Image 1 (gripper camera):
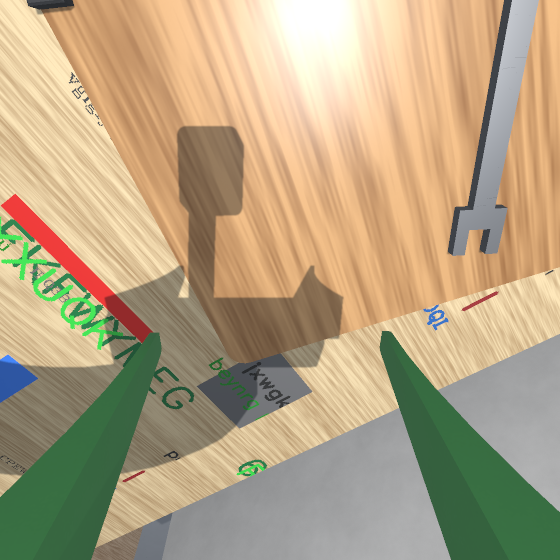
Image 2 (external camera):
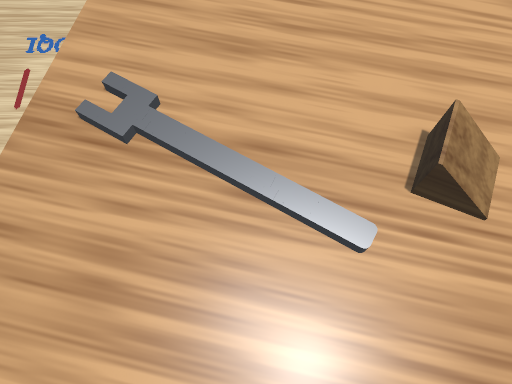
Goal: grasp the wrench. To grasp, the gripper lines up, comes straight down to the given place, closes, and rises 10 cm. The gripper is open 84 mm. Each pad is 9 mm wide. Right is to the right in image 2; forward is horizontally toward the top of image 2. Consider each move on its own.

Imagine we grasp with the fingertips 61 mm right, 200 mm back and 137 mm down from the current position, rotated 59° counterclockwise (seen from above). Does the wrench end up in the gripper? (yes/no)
no

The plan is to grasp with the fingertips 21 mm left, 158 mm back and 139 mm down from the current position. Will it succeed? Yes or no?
Yes

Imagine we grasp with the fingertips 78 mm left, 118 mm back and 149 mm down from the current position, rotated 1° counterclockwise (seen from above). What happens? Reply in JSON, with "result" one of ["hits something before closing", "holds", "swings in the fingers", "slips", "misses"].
{"result": "hits something before closing"}

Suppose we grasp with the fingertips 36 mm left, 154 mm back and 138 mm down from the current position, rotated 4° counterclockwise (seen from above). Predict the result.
It's held firmly, and lifts cleanly.
